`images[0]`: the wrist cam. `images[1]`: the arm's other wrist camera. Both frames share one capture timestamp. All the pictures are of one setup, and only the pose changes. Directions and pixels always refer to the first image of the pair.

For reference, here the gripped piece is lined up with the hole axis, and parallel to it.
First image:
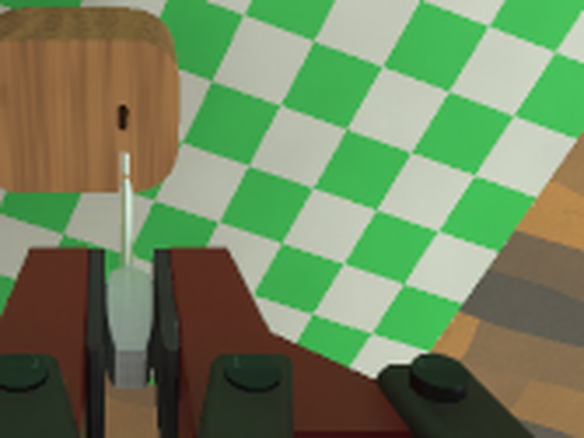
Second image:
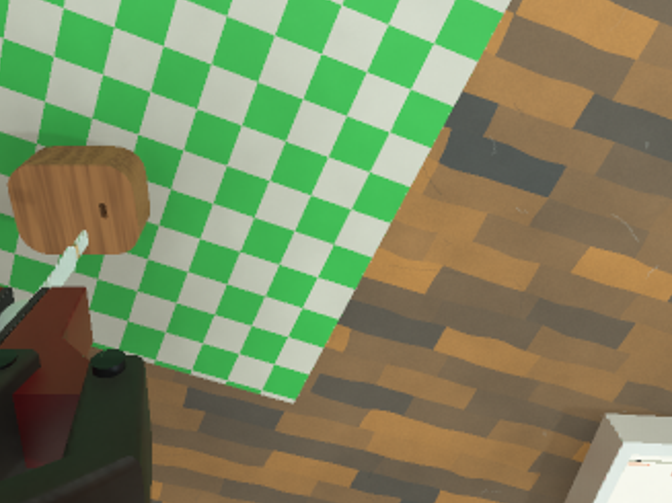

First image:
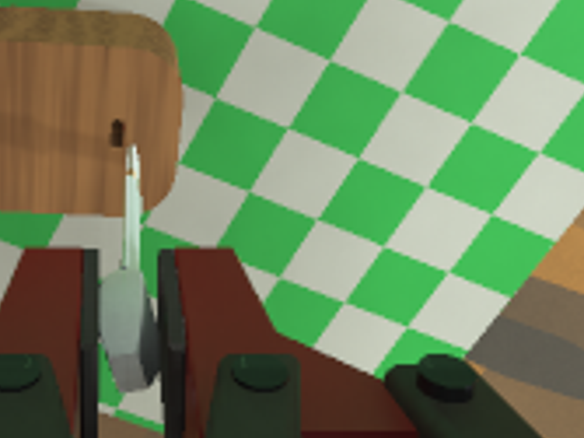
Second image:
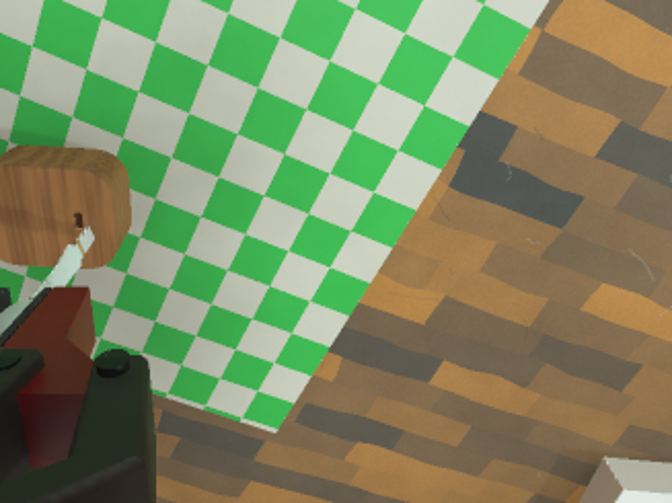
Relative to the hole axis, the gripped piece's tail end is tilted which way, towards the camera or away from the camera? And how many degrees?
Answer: 2 degrees away
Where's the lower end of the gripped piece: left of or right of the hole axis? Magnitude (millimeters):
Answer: 2.2 mm right
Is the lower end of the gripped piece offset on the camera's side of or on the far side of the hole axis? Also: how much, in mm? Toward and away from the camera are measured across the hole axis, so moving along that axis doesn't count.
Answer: 3.4 mm to the far side
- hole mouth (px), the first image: [117, 134]
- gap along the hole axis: 0.2 mm

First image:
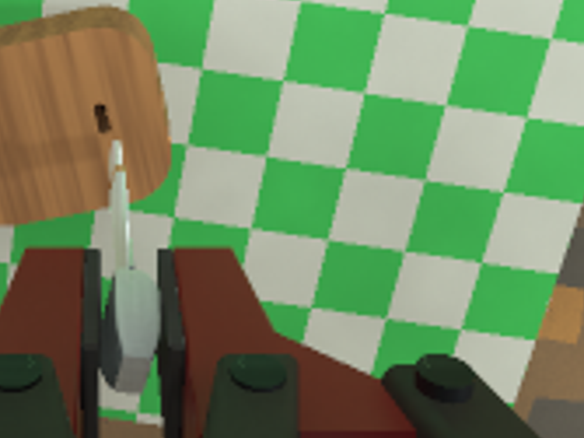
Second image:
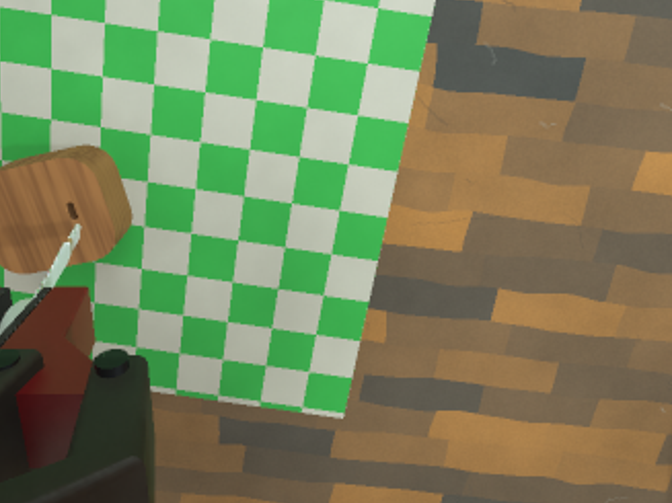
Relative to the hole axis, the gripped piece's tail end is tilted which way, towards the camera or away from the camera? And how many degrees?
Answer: 11 degrees away
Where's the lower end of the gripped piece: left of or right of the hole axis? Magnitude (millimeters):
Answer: 2.2 mm right
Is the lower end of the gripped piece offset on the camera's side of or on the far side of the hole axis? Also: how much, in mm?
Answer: 4.0 mm to the far side
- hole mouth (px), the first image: [101, 119]
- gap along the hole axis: 1.9 mm

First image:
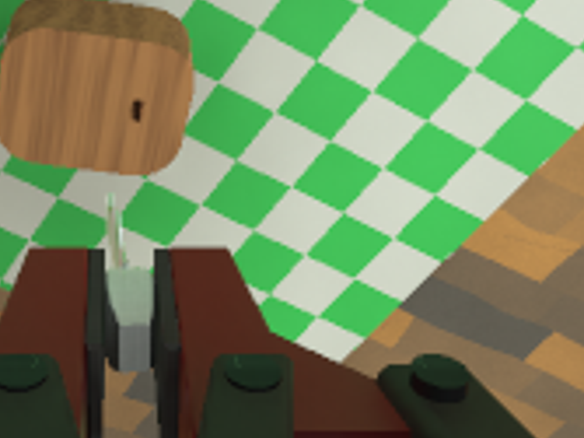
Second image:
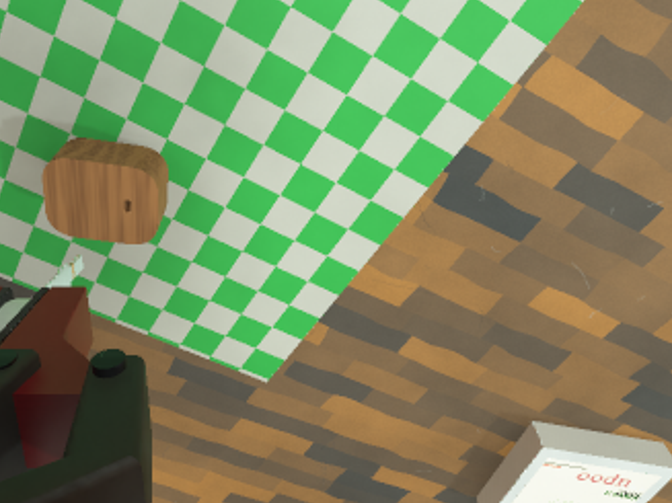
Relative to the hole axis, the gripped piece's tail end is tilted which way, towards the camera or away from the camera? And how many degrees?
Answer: 18 degrees towards
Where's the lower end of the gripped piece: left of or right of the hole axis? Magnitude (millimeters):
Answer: 4.2 mm left
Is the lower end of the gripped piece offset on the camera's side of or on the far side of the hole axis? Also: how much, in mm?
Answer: 0.9 mm to the camera's side
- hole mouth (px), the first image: [136, 110]
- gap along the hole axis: 26.5 mm
